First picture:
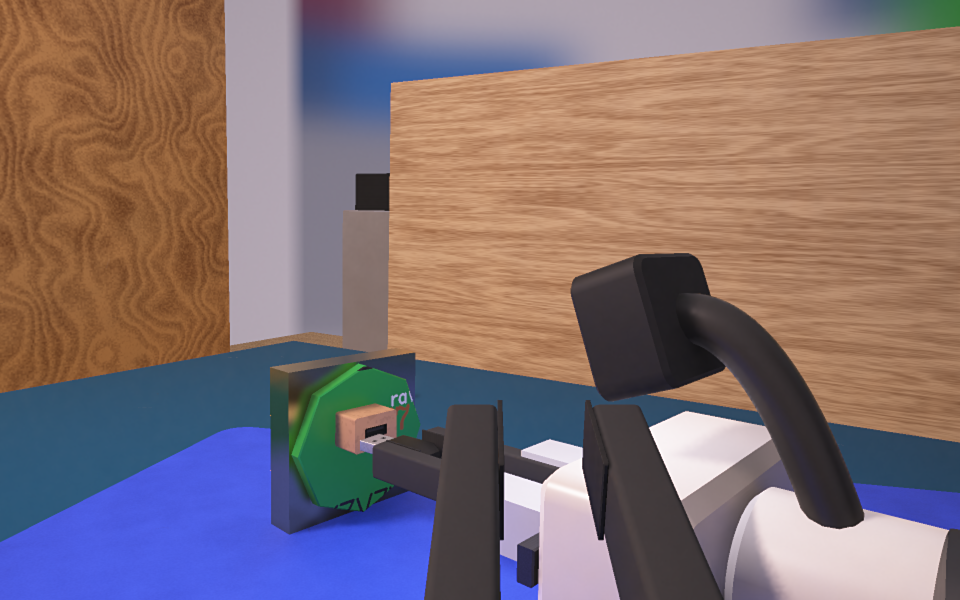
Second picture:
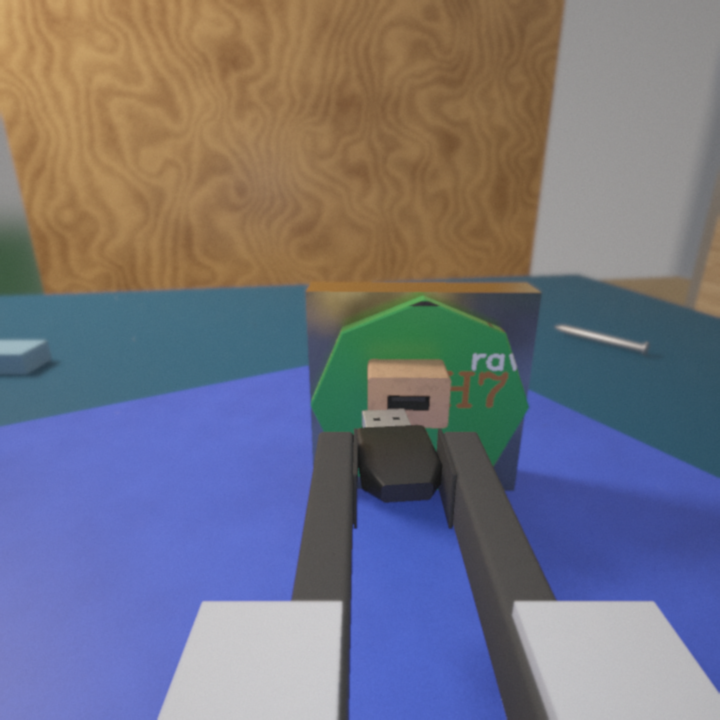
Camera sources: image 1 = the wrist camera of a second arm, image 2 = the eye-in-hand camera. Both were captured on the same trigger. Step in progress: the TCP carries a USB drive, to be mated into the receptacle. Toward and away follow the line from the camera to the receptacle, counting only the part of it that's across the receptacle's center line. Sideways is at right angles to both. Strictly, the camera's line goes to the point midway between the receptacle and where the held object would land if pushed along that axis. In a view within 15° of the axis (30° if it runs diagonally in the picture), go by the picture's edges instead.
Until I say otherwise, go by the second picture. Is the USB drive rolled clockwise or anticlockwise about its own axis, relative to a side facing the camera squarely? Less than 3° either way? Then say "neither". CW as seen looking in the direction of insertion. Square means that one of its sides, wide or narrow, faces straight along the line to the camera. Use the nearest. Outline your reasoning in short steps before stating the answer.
Across its tip, its midline runs from [362, 417] to [404, 415]
Square to the camera, that would run from [363, 422] to [403, 410]
So it's rolled about 16° clockwise
Answer: Clockwise
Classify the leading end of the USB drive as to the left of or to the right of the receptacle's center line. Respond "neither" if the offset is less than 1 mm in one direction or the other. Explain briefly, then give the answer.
Tip at [383, 416], receptacle at [408, 403]
Gap along the axis ≈ 4.7 mm
Pushed straight in, it lands at [382, 409]
Its miss has a component of 26.0 px to the left
Scale that way ≈ 3.44 px/mm
Offset = 26.0 / 3.44 = 7.6 mm
Answer: Left
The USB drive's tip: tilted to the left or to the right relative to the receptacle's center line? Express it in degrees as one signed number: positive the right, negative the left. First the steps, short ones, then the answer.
Tip at [383, 416]
30 mm back along its center line: [402, 478]
If it were straight, that would be at [386, 479]
The difference has a component of 16.0 px to the right
At about 4.46 px/mm, that's 16.0 / 4.46 = 3.6 mm
Its rear end leans asin(3.6 / 30) = 7° that way, so its tip points to the left
Answer: -7
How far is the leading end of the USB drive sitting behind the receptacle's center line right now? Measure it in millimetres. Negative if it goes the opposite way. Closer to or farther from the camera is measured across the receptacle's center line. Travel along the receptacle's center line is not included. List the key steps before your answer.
The second picture: tip at [383, 416], receptacle at [408, 403]
The first picture: tip at [369, 441], receptacle at [376, 431]
Let g be the gap along the axis, d the offset away from the second picture's camera, and s the offset to the right in the second picture
s ≈ -7.6 mm
In the second picture it looks 2.7 mm out along the axis: 0.45 g + 0.89 d + 0.05 s = 2.7
In the first picture it looks -1.0 mm out along the axis: 0.67 g + 0.41 d + 0.62 s = -1.0
Solving: g = 5.0 mm, d = 1.0 mm
Answer: 1.0
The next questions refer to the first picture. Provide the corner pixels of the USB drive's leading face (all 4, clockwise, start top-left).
[359, 440], [379, 433], [379, 443], [359, 450]
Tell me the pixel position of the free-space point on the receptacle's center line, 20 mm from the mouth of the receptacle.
[405, 441]
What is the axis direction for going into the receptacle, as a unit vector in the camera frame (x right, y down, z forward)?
[-0.75, -0.10, 0.66]
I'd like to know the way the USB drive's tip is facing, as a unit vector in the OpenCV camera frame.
[-0.82, -0.08, 0.56]
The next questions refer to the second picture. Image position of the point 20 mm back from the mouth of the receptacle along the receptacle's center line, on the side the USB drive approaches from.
[414, 438]
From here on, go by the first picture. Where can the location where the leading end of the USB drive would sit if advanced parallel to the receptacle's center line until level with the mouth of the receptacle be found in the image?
[363, 439]
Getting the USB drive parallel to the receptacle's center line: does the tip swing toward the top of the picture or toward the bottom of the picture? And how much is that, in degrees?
4° up
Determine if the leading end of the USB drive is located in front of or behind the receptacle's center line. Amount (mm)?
5.6 mm in front
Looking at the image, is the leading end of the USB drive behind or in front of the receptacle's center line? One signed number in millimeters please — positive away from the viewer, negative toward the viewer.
-5.6
